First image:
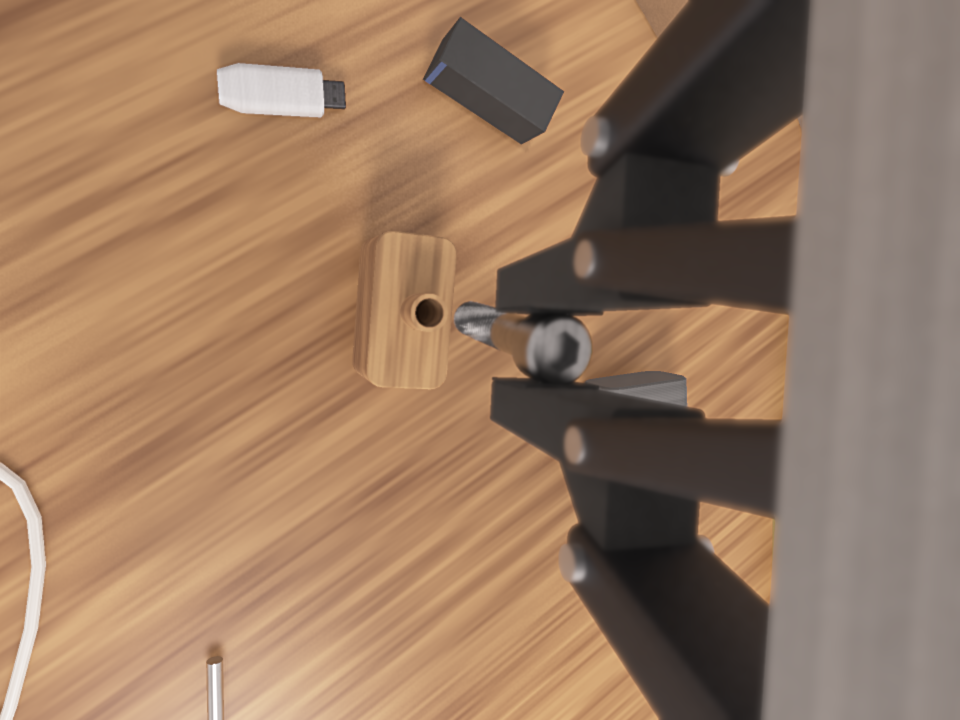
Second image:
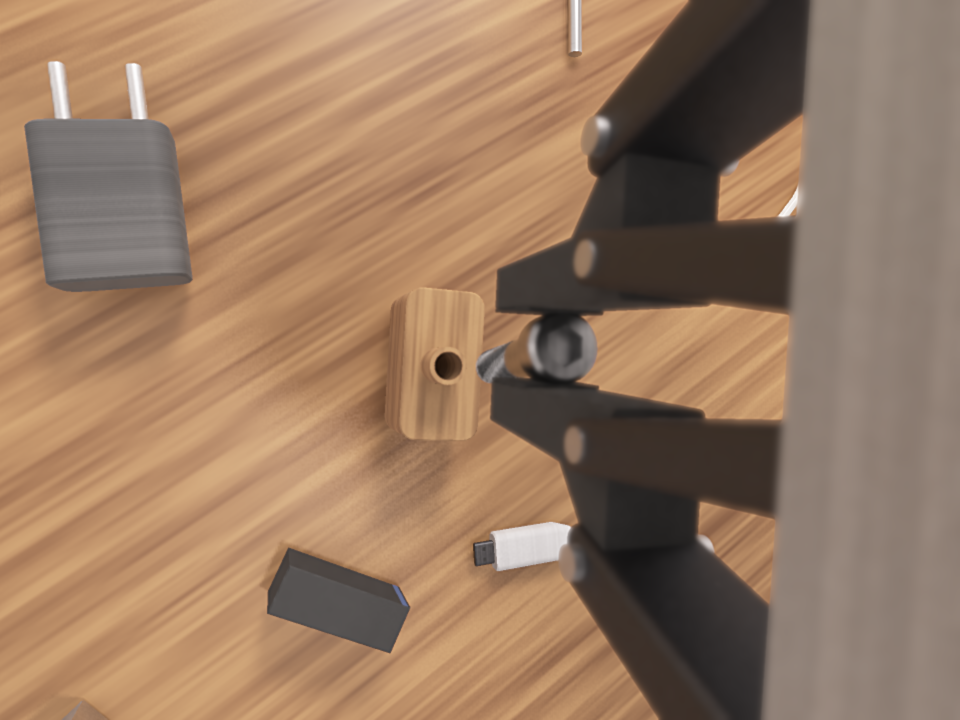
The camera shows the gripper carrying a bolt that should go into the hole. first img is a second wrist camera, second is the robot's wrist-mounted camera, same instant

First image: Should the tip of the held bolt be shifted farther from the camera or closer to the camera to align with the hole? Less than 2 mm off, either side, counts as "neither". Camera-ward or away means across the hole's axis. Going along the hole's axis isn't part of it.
neither
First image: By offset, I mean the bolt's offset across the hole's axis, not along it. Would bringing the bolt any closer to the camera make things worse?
Yes
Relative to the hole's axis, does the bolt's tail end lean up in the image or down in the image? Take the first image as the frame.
Down
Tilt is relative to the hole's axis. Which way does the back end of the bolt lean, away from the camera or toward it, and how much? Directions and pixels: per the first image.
Away from the camera, 3 degrees.
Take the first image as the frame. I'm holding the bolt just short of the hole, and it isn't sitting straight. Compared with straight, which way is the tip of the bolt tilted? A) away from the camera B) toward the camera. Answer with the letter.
B
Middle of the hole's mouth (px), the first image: (429, 312)
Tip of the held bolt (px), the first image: (469, 318)
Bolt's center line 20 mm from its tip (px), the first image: (505, 331)
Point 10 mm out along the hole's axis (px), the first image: (439, 314)
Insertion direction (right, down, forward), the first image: [-0.35, -0.11, 0.93]
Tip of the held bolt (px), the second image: (491, 366)
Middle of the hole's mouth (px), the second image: (448, 365)
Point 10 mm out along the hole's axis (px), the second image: (457, 366)
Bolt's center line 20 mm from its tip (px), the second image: (519, 359)
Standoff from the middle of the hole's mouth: 36.7 mm
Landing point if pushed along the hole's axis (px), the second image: (450, 365)
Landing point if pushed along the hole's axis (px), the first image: (427, 313)
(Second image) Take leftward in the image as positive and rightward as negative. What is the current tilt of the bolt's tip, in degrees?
-2°
